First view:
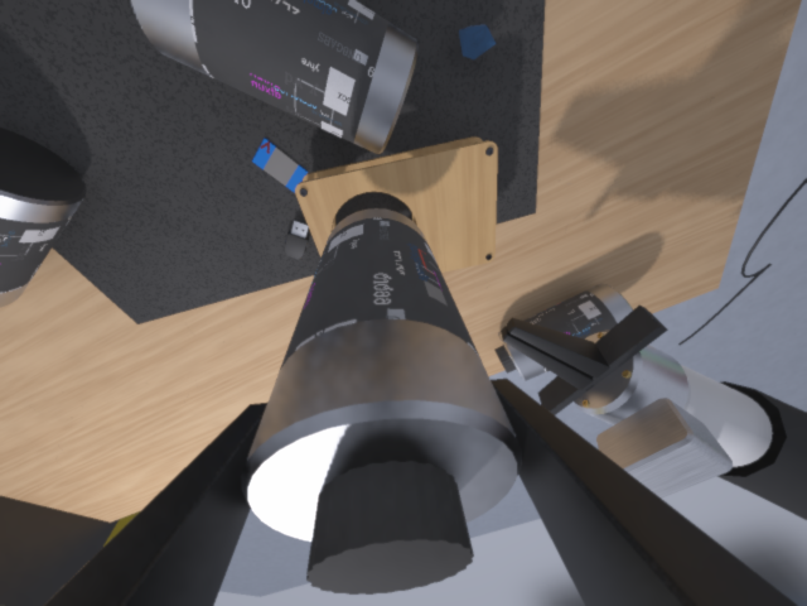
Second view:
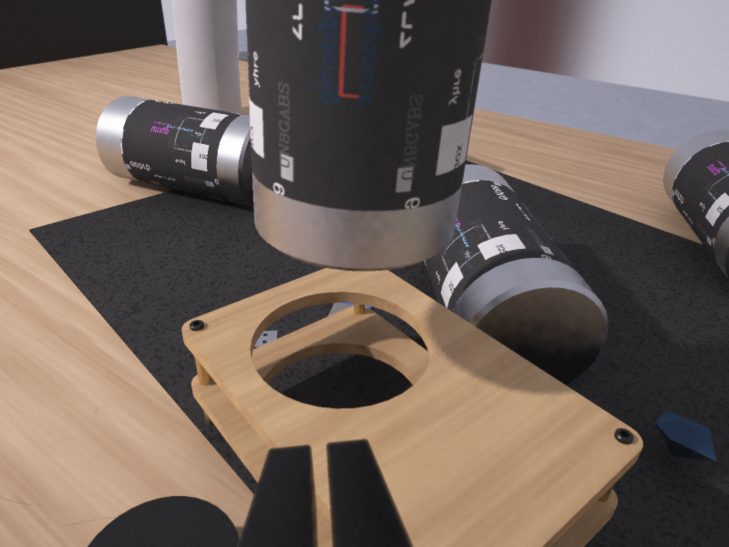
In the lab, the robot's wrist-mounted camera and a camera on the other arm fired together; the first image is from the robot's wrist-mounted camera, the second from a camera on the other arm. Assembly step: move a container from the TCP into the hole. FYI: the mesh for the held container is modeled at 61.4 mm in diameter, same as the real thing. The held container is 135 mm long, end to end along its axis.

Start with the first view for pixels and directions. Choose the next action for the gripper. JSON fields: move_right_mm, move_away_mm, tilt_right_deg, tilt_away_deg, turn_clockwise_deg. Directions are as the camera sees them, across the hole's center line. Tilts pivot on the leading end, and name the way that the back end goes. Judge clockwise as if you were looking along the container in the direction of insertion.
{"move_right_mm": -0.4, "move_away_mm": 3.9, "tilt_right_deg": 1, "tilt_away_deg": 2, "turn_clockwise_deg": 0}
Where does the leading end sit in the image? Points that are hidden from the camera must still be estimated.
(378, 260)
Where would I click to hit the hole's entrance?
(375, 236)
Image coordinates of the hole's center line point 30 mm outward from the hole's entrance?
(377, 254)
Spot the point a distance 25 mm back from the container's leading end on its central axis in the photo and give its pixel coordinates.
(379, 281)
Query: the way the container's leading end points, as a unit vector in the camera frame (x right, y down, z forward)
[-0.10, -0.55, 0.83]
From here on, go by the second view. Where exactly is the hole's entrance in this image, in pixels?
(341, 342)
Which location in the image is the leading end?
(354, 224)
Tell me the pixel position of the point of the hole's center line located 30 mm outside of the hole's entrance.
(342, 270)
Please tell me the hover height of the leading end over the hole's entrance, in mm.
45.7
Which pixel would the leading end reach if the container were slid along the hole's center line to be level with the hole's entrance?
(351, 339)
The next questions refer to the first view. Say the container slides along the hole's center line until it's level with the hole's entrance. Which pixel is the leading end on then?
(375, 231)
